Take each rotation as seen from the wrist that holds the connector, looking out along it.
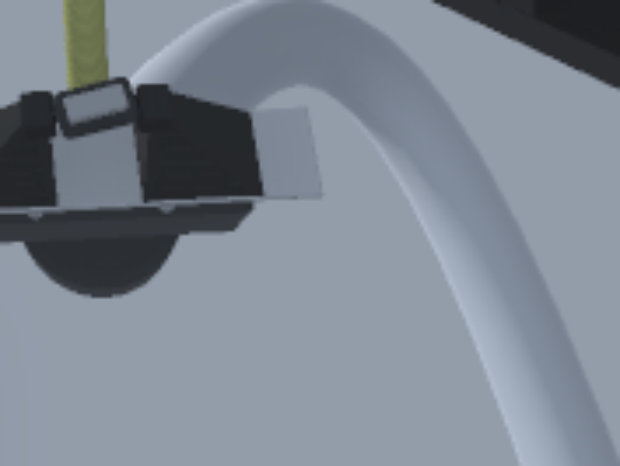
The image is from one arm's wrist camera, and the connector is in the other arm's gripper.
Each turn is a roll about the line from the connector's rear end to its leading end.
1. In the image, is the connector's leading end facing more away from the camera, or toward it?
toward
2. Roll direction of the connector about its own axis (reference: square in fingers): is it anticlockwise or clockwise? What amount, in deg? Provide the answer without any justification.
10.2 degrees clockwise
